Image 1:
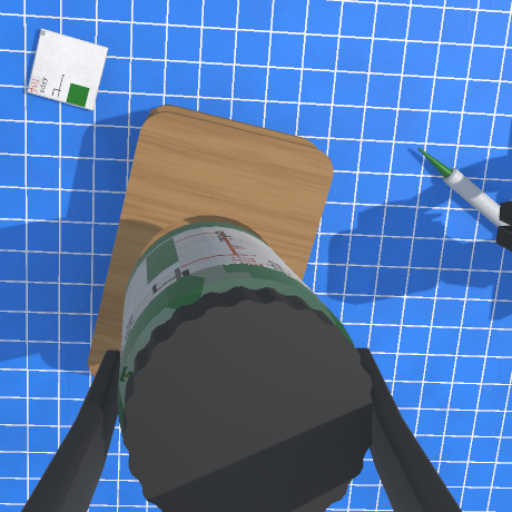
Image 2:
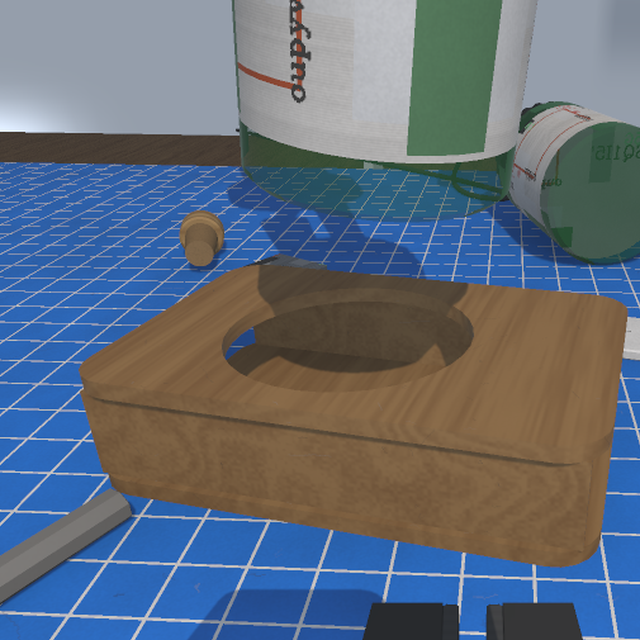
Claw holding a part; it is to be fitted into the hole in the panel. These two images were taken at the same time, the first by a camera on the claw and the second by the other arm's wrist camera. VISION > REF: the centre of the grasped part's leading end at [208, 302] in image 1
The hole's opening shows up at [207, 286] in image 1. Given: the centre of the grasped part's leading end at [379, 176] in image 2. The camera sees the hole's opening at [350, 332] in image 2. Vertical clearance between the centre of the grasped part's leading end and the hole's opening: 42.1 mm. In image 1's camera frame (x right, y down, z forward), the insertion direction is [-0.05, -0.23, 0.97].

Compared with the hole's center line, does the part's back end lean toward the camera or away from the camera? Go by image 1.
toward
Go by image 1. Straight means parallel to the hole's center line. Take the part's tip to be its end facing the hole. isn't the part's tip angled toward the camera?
no
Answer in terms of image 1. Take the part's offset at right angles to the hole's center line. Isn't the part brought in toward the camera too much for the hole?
Yes
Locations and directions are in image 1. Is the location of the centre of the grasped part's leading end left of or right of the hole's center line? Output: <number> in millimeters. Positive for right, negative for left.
0
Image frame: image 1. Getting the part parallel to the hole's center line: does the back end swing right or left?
left
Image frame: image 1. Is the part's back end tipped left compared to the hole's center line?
no
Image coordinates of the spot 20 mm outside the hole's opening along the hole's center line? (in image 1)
[208, 303]
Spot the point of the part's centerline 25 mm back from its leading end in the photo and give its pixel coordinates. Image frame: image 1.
[215, 322]
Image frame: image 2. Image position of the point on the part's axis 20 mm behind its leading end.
[383, 92]
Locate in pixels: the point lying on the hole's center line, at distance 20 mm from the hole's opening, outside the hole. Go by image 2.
[345, 262]
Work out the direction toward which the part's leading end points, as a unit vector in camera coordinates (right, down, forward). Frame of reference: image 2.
[-0.12, 0.84, 0.54]
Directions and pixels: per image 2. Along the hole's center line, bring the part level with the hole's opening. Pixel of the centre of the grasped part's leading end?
[387, 331]
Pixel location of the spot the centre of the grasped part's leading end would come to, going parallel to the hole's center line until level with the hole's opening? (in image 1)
[205, 265]
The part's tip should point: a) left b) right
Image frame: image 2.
b
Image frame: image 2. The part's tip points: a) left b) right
a
